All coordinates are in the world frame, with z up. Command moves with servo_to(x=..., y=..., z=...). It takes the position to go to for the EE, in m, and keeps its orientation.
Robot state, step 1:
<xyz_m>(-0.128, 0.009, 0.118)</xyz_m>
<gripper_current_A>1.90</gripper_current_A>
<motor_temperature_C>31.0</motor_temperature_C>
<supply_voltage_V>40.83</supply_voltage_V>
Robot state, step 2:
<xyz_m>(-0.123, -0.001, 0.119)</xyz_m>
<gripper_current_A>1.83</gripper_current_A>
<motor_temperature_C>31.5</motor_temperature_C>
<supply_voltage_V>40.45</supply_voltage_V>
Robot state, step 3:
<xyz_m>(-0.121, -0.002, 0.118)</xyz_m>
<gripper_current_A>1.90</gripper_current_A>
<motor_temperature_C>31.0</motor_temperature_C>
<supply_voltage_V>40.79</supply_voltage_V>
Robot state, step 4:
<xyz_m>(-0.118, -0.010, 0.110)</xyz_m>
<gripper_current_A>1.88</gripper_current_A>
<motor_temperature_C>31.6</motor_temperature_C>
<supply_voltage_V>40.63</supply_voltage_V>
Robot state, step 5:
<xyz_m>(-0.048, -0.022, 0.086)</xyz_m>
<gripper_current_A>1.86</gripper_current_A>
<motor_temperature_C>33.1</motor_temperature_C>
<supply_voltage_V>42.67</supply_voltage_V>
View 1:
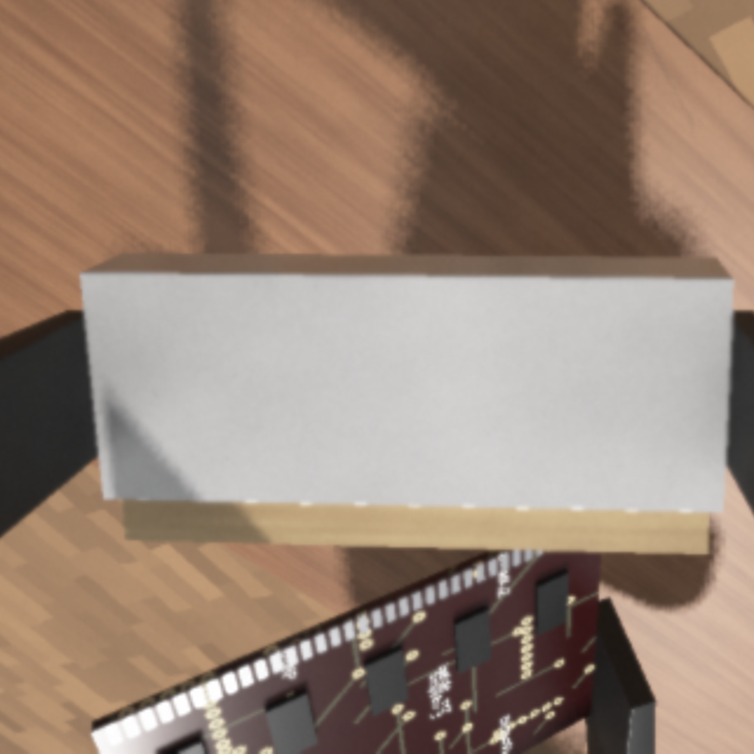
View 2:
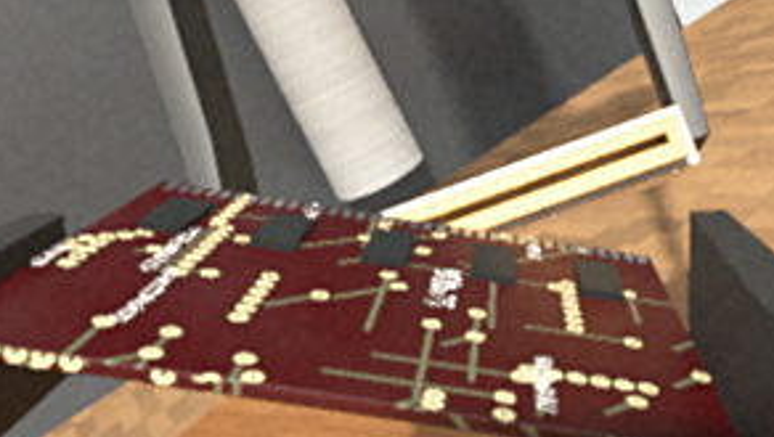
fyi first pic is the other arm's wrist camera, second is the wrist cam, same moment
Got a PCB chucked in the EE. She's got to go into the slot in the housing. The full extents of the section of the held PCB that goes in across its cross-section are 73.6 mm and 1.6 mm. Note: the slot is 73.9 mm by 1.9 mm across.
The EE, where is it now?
(-0.048, -0.022, 0.086)
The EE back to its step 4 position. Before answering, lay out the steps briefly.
Now at (-0.048, -0.022, 0.086)
Move by (-0.070, 0.012, 0.024)
x: -0.048 - 0.070 = -0.118
y: -0.022 + 0.012 = -0.010
z: 0.086 + 0.024 = 0.110
Final answer: servo_to(x=-0.118, y=-0.010, z=0.110)
